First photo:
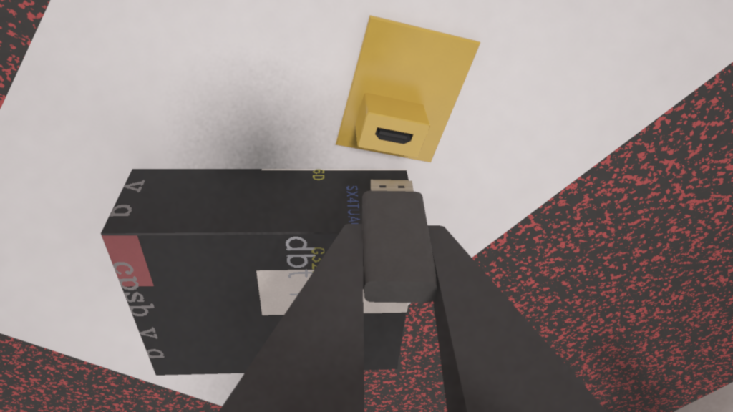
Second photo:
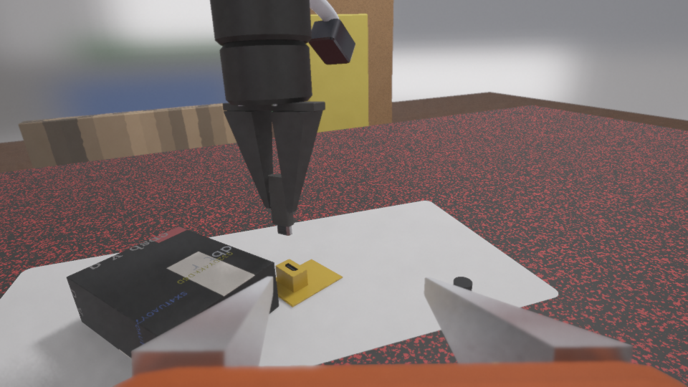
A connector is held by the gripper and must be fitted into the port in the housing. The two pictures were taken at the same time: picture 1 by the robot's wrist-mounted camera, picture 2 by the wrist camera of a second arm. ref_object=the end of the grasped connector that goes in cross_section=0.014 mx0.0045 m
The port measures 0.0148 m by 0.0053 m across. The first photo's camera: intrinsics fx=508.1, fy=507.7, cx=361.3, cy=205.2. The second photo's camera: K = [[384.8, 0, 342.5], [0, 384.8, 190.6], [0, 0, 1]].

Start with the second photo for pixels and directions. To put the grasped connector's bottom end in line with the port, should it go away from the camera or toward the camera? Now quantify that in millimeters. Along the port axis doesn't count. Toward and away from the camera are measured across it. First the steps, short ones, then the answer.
The second photo: leading end at (284, 233), port at (290, 267)
The first photo: leading end at (390, 185), port at (393, 136)
Let g be the gap along the axis, d the offset away from the second photo's camera, and s the offset to the right in the second photo
s ≈ -2.9 mm
In the second photo it looks 28.1 mm out along the axis: 0.85 g + 0.53 d = 28.1
In the first photo it looks 16.0 mm out along the axis: 0.54 g - 0.73 d - 0.42 s = 16.0
Solving: g = 31.3 mm, d = 2.9 mm
Final answer: Toward, 2.9 mm
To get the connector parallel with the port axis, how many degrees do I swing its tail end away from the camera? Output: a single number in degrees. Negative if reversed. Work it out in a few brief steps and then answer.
If it were straight, the connector would be seen about 63° from end-on
It's seen about 68° from end-on
Its tail end leans 68 - 63 = 5° away from the camera, so its leading end points toward the camera
Final answer: -5
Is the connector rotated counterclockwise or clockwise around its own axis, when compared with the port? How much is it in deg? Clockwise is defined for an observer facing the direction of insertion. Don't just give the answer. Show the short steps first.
Across its leading end, its midline runs from (277, 232) to (290, 235)
Matched to the port, that would run from (279, 231) to (289, 236)
So it's rolled about 13° counterclockwise
Final answer: Counterclockwise, 13 degrees
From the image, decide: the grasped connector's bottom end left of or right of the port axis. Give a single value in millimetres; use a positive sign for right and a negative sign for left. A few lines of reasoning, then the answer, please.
Leading end at (284, 233), port at (290, 267)
Gap along the axis ≈ 31.3 mm
Pushed straight in, it lands at (287, 265)
Its miss has a component of 3.4 px left
Scale that way ≈ 1.17 px/mm
Offset = 3.4 / 1.17 = 2.9 mm
Final answer: -2.9
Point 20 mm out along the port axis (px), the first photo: (399, 166)
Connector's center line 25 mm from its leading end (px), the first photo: (394, 231)
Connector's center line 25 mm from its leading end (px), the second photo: (281, 205)
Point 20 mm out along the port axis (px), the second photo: (289, 247)
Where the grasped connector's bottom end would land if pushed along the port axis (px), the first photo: (382, 136)
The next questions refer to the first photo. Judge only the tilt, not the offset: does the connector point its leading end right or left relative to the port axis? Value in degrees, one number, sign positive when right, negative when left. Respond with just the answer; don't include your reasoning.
+2
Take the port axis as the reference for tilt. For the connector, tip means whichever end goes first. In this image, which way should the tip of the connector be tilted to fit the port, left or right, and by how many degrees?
Left, 2 degrees
